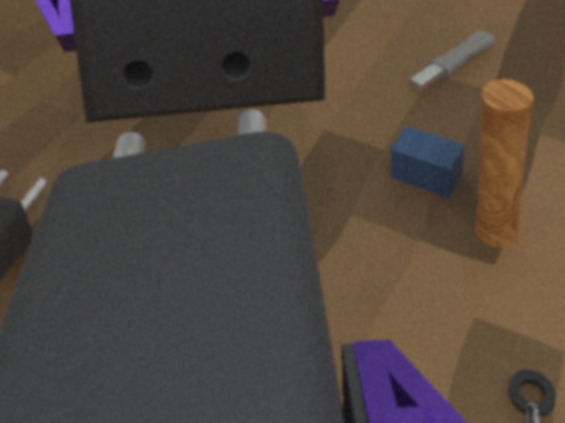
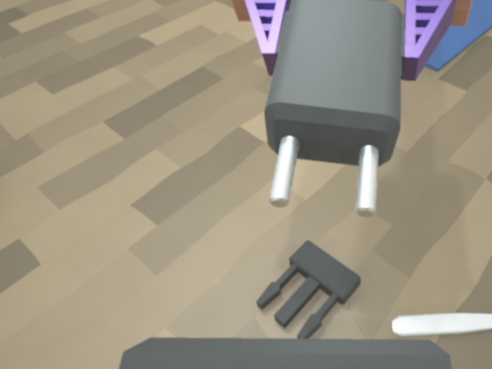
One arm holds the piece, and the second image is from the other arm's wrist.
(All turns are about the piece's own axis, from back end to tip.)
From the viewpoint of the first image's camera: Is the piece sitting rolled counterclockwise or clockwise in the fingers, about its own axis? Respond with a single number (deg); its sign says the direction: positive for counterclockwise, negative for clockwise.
+8
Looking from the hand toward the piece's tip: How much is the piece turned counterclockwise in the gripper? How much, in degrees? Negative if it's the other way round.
+8
